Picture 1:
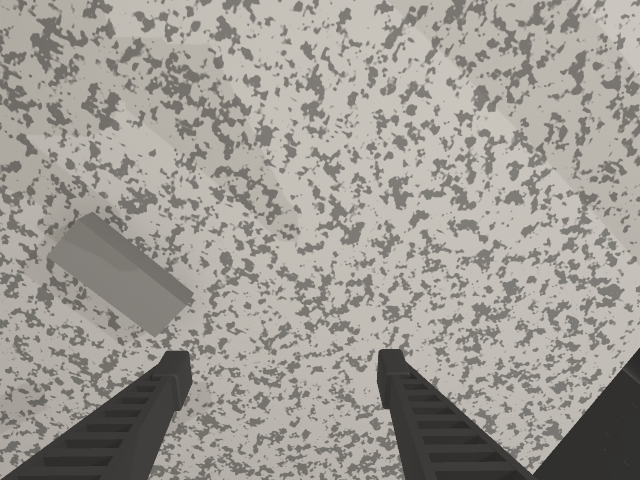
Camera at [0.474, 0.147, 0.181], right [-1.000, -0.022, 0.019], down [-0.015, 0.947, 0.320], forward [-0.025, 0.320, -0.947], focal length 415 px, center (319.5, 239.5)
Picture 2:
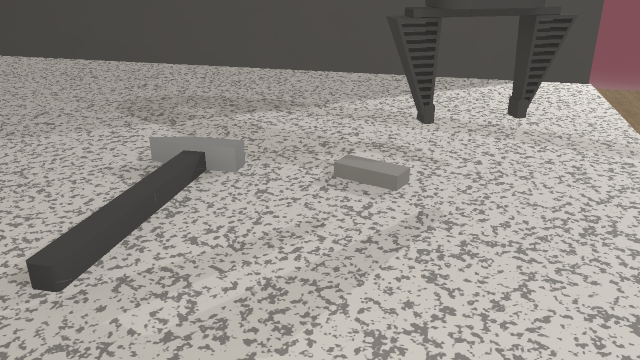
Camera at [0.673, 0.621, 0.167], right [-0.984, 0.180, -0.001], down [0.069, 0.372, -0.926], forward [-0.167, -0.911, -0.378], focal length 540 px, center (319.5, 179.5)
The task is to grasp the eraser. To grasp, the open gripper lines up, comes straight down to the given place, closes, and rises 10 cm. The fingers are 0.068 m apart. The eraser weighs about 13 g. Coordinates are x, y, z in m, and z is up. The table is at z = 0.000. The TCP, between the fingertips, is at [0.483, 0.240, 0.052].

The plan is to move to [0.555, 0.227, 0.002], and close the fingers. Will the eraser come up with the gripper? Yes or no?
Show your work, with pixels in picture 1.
Open fingertips: [61, 276] and [208, 276]
Their height above the table: 0.002 m
Way in: clear.
The fingers overlap it by 0.010 m from their tips.
Width at the pads: 0.033 m
Once gripped, the pads press on it head-on.
Weight: about 13 g
Center of mass: [124, 275], 0.003 m horizontally from the middle of where it's gripped
The pads can hold that.
Answer: Yes

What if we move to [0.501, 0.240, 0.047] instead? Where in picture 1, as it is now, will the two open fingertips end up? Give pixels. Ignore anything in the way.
[145, 359] and [327, 358]

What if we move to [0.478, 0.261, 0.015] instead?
[226, 357] and [371, 356]

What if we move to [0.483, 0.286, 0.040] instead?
[206, 441] and [366, 439]

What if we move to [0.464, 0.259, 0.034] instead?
[251, 379] and [412, 378]

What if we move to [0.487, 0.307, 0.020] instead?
[211, 444] and [350, 442]

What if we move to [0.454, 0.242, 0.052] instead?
[270, 372] and [454, 371]
